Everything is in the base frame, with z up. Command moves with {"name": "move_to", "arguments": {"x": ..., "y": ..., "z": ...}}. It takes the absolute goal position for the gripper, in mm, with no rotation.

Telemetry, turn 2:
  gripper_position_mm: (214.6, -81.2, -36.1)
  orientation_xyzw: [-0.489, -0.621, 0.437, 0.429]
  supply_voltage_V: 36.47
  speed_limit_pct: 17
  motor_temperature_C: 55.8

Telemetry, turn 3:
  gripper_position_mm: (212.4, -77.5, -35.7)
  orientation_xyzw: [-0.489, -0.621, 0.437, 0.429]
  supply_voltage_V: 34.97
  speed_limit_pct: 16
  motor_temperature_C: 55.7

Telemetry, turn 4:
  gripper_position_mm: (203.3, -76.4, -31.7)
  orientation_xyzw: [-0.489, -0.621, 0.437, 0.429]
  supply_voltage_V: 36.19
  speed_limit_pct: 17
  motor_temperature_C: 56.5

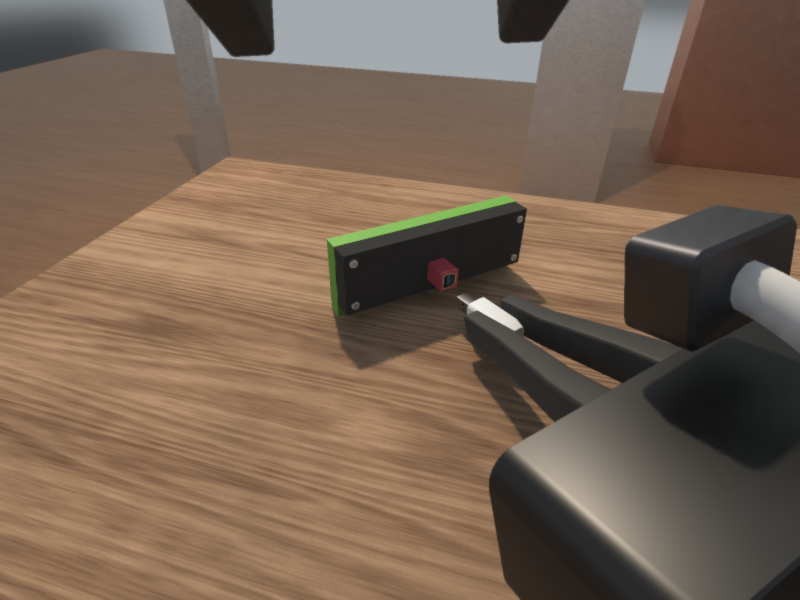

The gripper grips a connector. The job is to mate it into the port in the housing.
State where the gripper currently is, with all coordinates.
(203.3, -76.4, -31.7)
